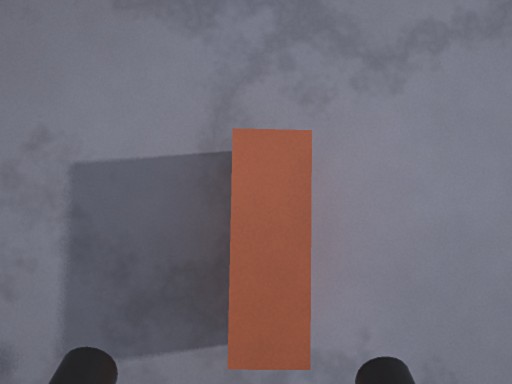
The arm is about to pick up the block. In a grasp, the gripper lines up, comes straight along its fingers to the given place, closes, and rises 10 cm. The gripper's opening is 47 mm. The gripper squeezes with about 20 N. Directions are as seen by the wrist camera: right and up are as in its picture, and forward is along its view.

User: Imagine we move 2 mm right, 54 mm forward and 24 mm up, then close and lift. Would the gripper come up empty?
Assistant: No.

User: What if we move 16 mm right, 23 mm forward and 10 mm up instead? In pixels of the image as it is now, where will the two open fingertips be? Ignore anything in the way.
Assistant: (213, 286) and (394, 293)
